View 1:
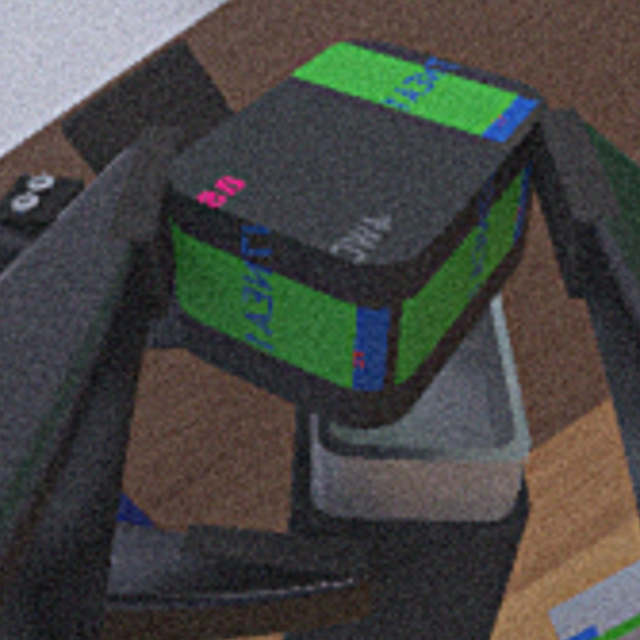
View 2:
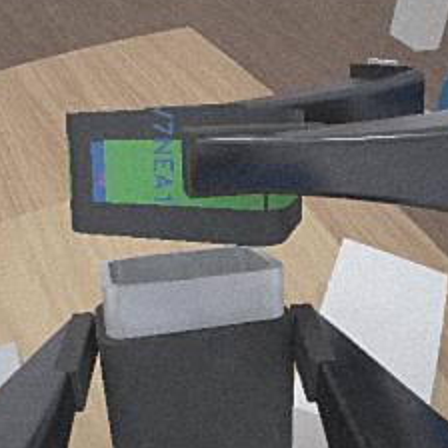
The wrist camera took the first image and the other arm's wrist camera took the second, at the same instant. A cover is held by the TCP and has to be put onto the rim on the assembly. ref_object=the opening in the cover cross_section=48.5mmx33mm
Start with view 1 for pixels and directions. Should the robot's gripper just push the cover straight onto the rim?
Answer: No. Swing the cover's rear end 3 degrees away from the camera, pivoting on its leading end. Turn it 31 degrees counterclockwise, as seen from its rear end. Move the cover 9.8 mm right and 1.3 mm away from the camera. Then guide it straight on.
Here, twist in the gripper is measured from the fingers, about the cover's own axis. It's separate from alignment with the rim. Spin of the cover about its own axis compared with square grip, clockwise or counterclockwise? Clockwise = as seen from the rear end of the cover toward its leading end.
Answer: Clockwise
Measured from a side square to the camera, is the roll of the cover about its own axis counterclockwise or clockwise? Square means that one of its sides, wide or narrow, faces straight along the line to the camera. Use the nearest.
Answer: Clockwise
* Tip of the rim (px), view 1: (416,355)
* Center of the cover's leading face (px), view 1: (361,290)
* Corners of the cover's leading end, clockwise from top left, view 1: (160,341), (345,175), (536,243), (383,447)
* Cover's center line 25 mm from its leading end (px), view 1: (369,152)
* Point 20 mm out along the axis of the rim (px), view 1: (431,253)
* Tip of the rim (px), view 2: (185,263)
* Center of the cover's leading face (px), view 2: (189,223)
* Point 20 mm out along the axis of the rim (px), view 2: (180,190)
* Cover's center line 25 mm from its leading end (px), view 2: (188,122)
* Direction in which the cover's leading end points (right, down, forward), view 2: [0.02, 0.95, 0.32]
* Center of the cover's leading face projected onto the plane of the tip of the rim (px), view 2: (193,272)
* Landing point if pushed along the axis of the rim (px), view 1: (355,353)
